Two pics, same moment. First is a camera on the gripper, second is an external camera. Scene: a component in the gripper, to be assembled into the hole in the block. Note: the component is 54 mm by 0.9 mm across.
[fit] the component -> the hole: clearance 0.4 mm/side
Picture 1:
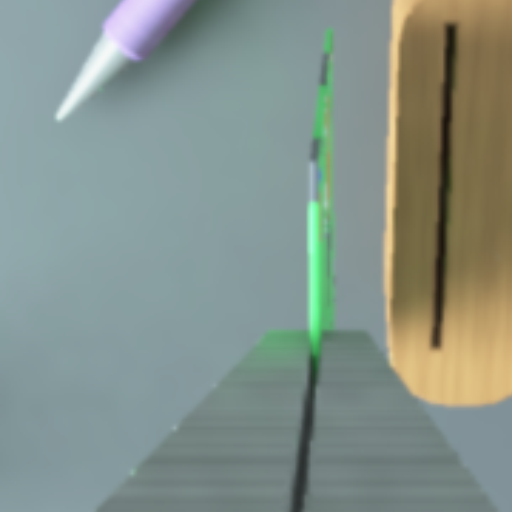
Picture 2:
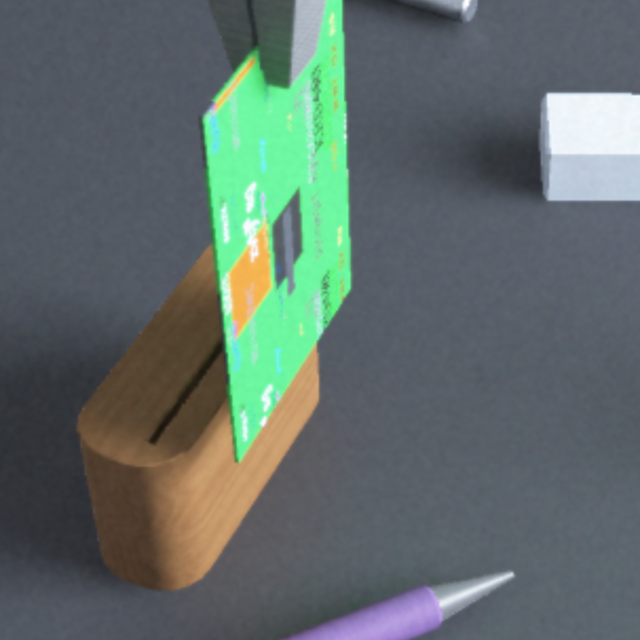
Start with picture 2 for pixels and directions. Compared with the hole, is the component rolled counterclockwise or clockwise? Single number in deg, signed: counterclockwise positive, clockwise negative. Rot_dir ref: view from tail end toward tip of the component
1
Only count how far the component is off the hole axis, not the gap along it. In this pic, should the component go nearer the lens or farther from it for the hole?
Farther
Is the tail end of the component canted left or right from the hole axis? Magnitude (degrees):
0°
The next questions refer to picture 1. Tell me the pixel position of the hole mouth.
(443, 191)
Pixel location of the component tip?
(330, 194)
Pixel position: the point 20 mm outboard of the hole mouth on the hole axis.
(450, 226)
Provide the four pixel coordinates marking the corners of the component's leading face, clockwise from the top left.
(326, 36), (332, 36), (334, 342), (328, 342)
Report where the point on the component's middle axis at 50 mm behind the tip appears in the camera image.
(323, 295)
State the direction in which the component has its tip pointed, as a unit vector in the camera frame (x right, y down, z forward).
[0.00, -0.30, 0.95]
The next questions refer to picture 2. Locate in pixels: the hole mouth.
(215, 352)
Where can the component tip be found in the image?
(295, 371)
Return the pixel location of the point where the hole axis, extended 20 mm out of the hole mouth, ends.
(208, 282)
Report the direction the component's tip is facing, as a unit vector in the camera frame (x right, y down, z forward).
[-0.01, 0.70, 0.71]
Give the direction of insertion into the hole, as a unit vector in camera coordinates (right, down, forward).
[-0.01, 0.70, 0.71]
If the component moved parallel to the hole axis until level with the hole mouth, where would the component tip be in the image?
(295, 376)
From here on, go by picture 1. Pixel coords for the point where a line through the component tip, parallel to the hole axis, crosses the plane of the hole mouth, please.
(330, 192)
